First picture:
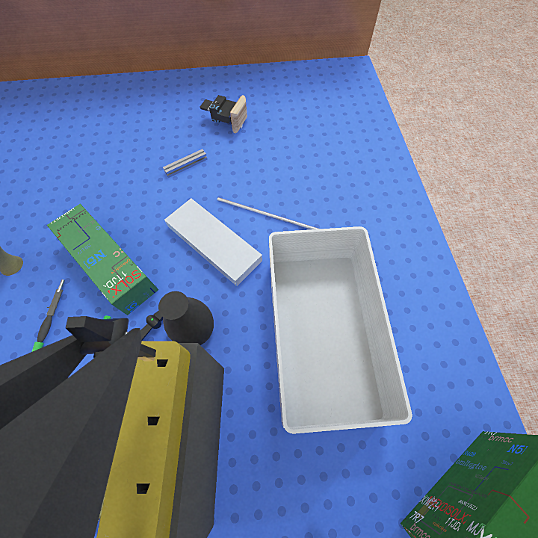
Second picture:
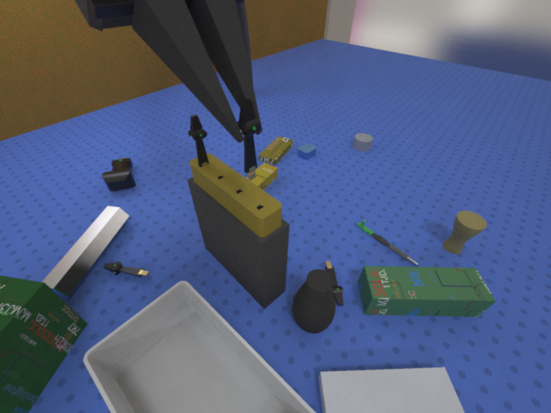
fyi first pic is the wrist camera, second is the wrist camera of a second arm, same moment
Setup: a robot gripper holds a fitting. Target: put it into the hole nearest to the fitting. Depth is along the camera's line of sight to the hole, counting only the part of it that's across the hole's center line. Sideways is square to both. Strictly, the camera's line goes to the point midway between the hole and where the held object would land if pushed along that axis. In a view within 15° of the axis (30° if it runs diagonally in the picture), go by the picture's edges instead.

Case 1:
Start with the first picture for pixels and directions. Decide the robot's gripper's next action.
Turn the fitting 3° clockwise, as seen from its back end. Shift the fitting 5.5 mm farther from the camera. Then push it straight in.

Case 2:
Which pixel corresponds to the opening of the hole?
(162, 363)

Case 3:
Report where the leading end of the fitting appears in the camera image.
(150, 357)

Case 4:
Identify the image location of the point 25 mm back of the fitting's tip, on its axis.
(125, 345)

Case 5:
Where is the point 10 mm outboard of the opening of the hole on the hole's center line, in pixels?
(155, 360)

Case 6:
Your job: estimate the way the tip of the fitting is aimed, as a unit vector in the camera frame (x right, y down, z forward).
[0.00, 0.45, 0.90]

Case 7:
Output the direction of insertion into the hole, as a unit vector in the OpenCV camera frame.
[0.00, 0.45, 0.90]

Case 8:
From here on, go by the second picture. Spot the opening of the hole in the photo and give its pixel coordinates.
(259, 207)

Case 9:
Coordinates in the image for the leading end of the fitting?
(251, 178)

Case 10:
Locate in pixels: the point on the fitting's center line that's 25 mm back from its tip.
(249, 148)

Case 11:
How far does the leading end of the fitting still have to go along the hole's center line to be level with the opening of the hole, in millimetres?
30.5 mm

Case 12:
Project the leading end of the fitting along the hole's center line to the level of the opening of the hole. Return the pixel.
(253, 208)

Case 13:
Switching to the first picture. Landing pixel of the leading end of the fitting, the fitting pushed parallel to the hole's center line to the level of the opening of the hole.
(171, 367)

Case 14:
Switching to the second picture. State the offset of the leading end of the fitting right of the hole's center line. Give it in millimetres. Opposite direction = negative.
-5.3
